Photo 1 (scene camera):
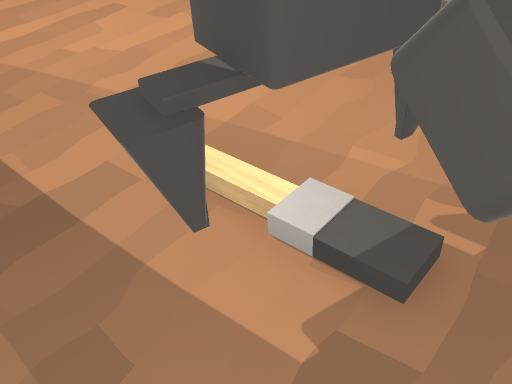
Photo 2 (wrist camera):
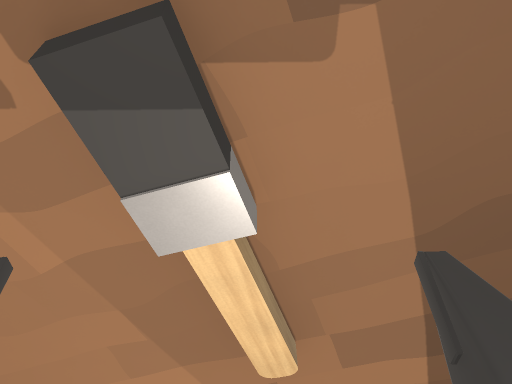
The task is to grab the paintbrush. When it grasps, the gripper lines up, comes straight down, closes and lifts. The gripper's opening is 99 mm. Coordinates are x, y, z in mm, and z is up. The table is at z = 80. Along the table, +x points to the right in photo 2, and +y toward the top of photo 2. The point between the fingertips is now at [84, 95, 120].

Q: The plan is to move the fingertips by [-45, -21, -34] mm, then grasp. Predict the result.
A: A finger hits the paintbrush on the way in.
